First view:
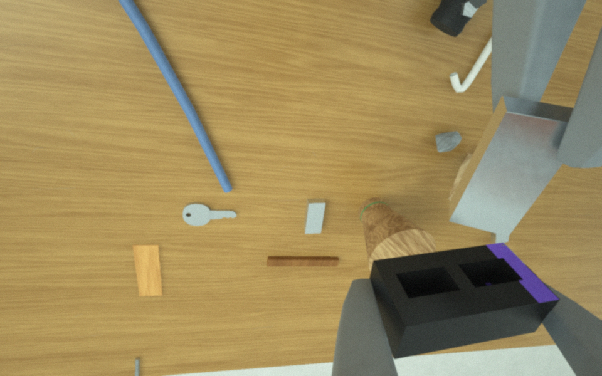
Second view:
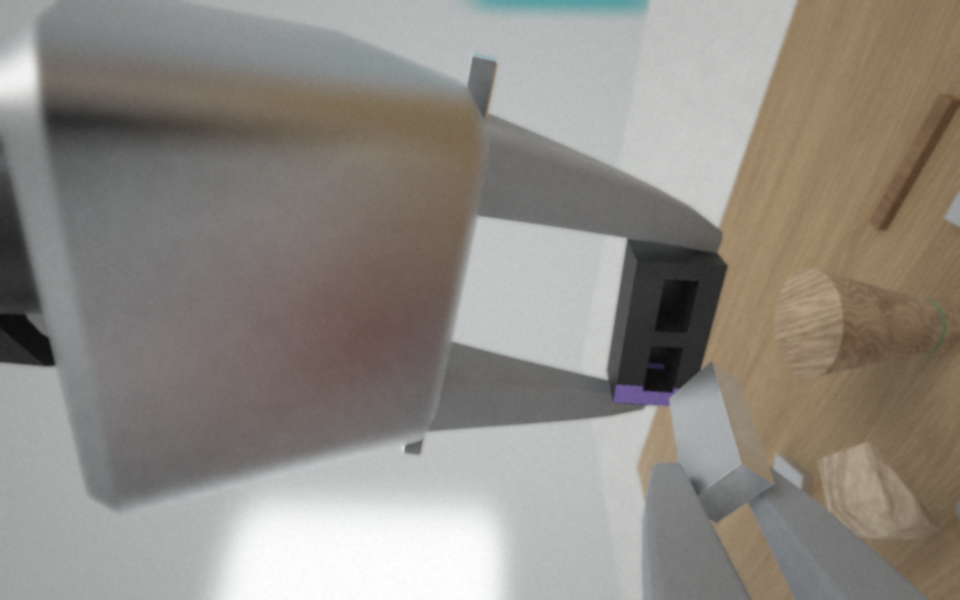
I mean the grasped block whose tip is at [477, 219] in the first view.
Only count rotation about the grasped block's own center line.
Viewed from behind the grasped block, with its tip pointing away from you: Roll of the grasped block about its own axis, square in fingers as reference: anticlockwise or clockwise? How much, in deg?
Clockwise, 30°
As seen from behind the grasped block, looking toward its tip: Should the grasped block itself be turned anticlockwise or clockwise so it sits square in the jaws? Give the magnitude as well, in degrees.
Anticlockwise, 30°
